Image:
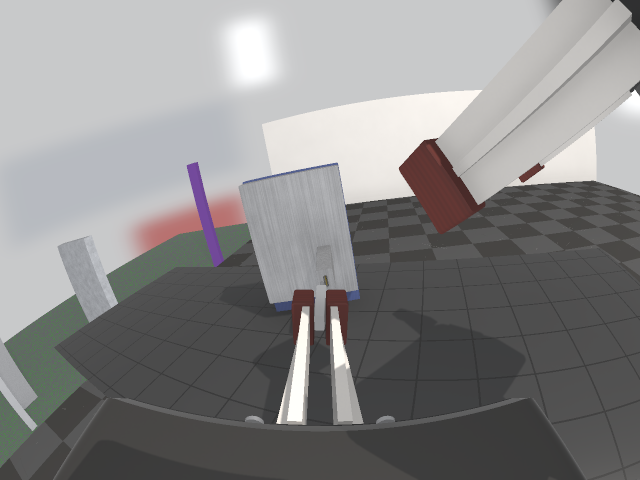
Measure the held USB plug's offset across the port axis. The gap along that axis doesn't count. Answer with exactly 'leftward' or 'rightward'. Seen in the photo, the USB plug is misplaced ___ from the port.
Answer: leftward
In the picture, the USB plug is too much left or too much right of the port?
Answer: Too much left
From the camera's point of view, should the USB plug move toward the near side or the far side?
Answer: Toward the near side.
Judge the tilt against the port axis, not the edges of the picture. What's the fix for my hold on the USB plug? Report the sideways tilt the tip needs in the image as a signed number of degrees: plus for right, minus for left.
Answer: -2°
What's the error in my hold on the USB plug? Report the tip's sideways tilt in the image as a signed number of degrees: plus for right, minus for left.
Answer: 2°
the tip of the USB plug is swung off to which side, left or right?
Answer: right
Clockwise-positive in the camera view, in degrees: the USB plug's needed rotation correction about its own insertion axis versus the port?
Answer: -10°
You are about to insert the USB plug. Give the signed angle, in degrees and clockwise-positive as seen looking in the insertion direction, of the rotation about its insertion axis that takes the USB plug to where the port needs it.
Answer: -10°
